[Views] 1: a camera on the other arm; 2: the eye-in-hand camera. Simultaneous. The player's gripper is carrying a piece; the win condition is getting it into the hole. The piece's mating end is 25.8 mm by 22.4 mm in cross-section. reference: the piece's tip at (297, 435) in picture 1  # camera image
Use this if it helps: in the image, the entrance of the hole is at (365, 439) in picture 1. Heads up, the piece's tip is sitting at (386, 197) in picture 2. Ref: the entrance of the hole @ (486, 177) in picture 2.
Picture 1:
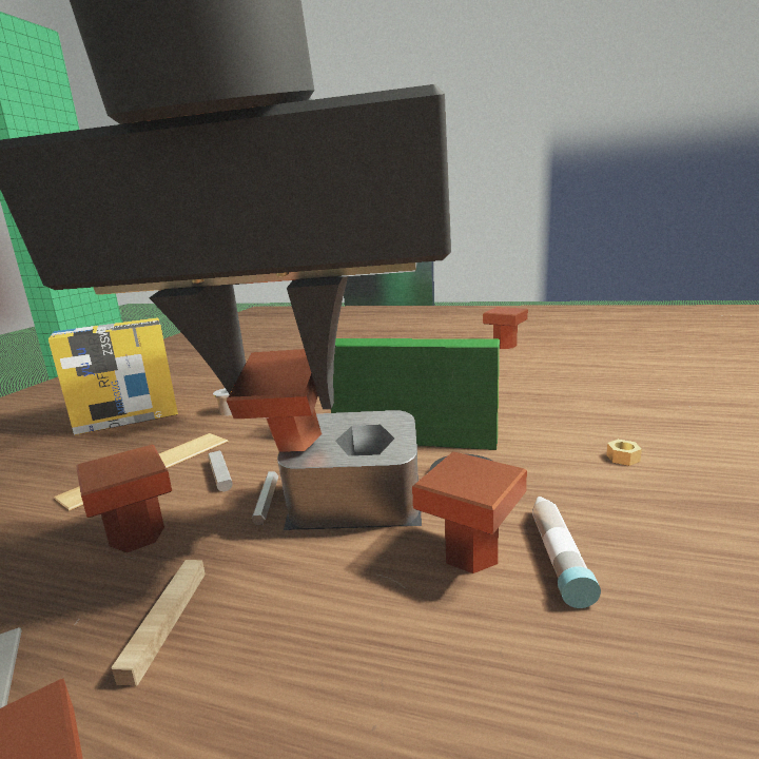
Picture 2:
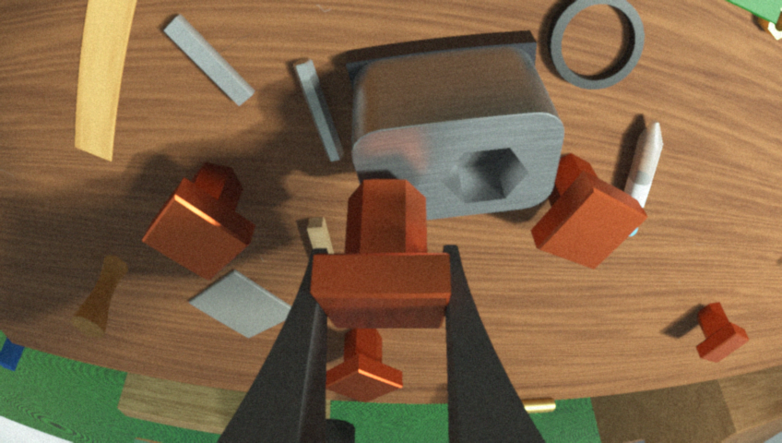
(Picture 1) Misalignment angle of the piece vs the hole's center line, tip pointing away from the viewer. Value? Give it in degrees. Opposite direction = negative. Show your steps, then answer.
Tip at (297, 435)
30 mm back along its center line: (281, 388)
If it were straight, that would be at (288, 382)
The difference has a component of 3.9 px toward the viewer
At about 1.01 px/mm, that's 3.9 / 1.01 = 3.9 mm
Its rear end leans asin(3.9 / 30) = 7° that way, so its tip points away from the viewer
=> 7
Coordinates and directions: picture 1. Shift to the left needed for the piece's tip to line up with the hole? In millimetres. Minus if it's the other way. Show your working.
Tip at (297, 435), hole at (365, 439)
Gap along the axis ≈ 4.1 mm
Pushed straight in, it lands at (298, 441)
Its miss has a component of 66.7 px to the left
Scale that way ≈ 2.01 px/mm
Offset = 66.7 / 2.01 = 33.2 mm
=> -33.2
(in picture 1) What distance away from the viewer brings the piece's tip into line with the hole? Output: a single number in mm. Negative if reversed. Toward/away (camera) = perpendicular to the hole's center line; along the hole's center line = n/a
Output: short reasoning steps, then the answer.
Picture 1: tip at (297, 435), hole at (365, 439)
Picture 2: tip at (386, 197), hole at (486, 177)
Let g be the gap along the axis, d the offset away from picture 1's camera, and s the offset to the right in picture 1
s ≈ -33.2 mm
In picture 1 it looks 5.4 mm out along the axis: 0.82 g + 0.57 d + 0.05 s = 5.4
In picture 2 it looks -1.0 mm out along the axis: 0.76 g - 0.64 d = -1.0
Solving: g = 4.1 mm, d = 6.5 mm
=> -6.5
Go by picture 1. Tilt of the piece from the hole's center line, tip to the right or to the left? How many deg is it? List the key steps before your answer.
Tip at (297, 435)
30 mm back along its center line: (281, 388)
If it were straight, that would be at (288, 382)
The difference has a component of 6.6 px to the left
At about 2.17 px/mm, that's 6.6 / 2.17 = 3.0 mm
Its rear end leans asin(3.0 / 30) = 6° that way, so its tip points to the right
=> 6° right
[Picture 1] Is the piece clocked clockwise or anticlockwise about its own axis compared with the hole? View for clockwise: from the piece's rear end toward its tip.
Clockwise
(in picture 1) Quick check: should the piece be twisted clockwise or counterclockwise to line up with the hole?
counterclockwise
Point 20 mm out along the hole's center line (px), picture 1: (361, 405)
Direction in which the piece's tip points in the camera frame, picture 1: [0.14, 0.79, 0.59]
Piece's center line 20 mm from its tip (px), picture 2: (385, 253)
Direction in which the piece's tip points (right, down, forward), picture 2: [0.02, -0.89, 0.46]
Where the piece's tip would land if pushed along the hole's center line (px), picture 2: (386, 188)
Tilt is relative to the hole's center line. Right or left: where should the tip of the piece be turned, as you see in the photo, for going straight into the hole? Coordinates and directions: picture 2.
left
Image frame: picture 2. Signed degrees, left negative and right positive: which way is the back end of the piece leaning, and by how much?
-5°
